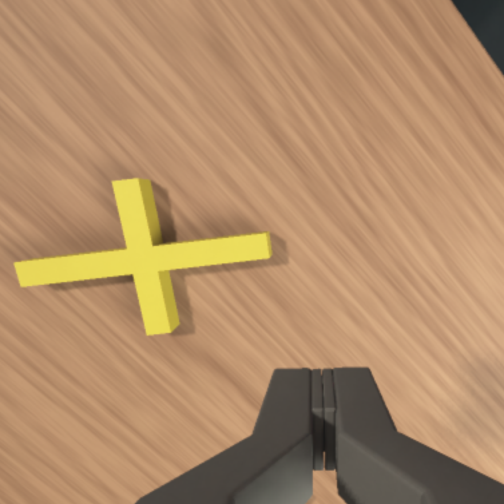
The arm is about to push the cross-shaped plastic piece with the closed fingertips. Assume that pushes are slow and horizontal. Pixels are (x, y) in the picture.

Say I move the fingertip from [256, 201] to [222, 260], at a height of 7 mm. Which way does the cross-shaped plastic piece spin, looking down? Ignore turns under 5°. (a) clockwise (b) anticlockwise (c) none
a
